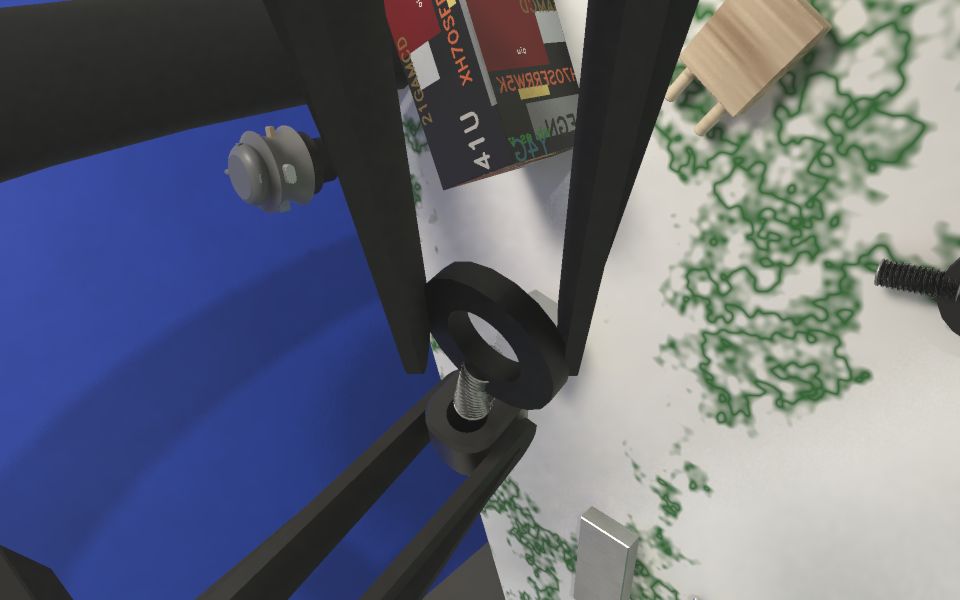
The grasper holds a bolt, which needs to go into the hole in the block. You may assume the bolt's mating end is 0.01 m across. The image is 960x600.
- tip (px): [472, 402]
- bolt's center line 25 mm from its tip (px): [485, 358]
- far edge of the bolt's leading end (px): [470, 385]
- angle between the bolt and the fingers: 11 deg
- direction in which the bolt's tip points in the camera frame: [-0.13, 0.53, 0.84]
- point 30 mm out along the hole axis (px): [459, 354]
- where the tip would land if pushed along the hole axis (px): [473, 412]
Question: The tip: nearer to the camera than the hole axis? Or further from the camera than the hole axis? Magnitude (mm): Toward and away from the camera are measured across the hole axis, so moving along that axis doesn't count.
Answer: 0 mm
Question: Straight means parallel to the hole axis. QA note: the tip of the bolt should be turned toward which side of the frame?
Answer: Right
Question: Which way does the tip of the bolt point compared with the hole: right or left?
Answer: Left
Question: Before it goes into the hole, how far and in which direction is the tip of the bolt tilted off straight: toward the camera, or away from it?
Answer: 4° away from the camera
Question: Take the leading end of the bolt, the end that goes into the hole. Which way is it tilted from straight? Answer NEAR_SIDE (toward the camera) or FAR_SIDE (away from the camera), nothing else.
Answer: FAR_SIDE
